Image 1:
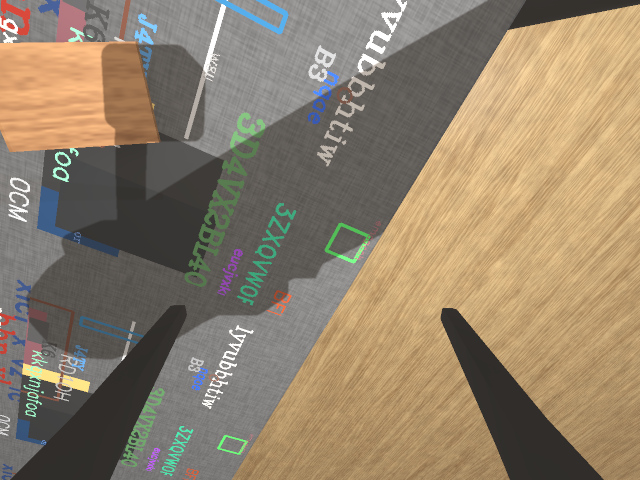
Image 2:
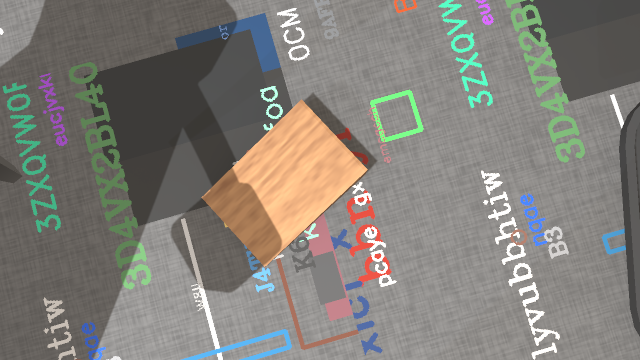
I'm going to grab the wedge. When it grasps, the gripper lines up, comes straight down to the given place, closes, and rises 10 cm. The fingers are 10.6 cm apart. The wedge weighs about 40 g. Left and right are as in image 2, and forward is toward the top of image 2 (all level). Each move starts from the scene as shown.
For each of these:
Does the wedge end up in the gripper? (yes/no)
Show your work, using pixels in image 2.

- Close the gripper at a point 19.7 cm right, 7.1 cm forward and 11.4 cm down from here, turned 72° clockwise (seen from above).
Open fingertips: (267, 98) and (411, 187)
Their height above the table: 1.5 cm
Way in: clear.
The fingers overlap it by 0.7 cm from their tips.
They meet a corner or a slope.
That's too steep for friction to hold.
Answer: no

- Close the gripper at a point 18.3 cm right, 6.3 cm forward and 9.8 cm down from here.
Open fingertips: (248, 207) and (382, 95)
Their height above the table: 3.1 cm
Way in: clear.
Between the pads: nothing. They close 0.9 cm short of it.
Answer: no

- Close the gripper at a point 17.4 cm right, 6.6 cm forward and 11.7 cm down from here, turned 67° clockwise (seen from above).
Open fingertips: (227, 114) and (378, 188)
Their height above the table: 1.2 cm
Way in: clear.
The fingers overlap it by 0.9 cm from their tips.
Width at the pads: 6.4 cm
Once gripped, the pads press on it about 15° from head-on.
Weight: about 40 g
Center of mass: (296, 172), 1.6 cm horizontally from the middle of where it's gripped
The pads can hold that.
Answer: yes
